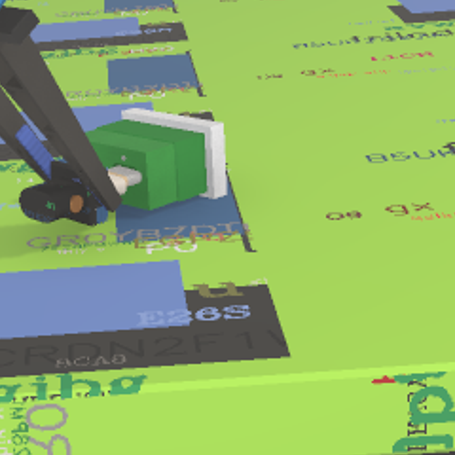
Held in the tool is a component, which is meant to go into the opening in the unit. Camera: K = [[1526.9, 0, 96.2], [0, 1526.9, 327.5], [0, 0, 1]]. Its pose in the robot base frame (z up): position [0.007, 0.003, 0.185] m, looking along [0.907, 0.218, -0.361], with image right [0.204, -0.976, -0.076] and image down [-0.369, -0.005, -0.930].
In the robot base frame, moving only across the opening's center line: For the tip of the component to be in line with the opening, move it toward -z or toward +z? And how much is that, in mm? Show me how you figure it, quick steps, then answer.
Move toward the bottom of the picture ≈ -1.7 mm, along [-0.20, -0.28, -0.94]
Move further from the camera ≈ 2.8 mm, along [0.55, 0.76, -0.35]
z: -1.7 × -0.94 + 2.8 × -0.35 = 0.6 mm
So: 0.6 mm +z

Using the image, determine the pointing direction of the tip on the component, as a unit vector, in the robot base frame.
[0.86, -0.50, -0.03]

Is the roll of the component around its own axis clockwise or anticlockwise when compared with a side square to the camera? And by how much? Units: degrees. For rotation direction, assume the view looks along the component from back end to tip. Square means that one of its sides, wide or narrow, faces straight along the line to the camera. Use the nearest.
27° clockwise

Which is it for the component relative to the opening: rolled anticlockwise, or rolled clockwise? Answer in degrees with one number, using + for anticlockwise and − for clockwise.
-6

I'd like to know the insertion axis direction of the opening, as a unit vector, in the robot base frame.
[0.81, -0.58, 0.00]

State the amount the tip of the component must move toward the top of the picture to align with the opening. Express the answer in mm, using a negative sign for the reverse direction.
1.7

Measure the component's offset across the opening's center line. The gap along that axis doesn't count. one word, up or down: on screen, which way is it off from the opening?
down

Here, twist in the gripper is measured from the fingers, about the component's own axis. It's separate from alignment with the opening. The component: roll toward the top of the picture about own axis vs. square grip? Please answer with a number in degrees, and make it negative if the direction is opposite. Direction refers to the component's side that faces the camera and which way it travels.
-5

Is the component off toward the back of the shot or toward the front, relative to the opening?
Toward the front

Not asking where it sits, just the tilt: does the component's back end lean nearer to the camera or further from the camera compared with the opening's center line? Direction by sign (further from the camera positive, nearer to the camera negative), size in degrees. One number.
-6
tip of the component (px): [128, 174]
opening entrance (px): [124, 171]
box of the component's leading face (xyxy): [116, 166, 141, 182]
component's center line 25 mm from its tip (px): [87, 188]
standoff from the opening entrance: 0.8 mm
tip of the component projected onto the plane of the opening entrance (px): [130, 173]
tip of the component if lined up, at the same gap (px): [123, 171]
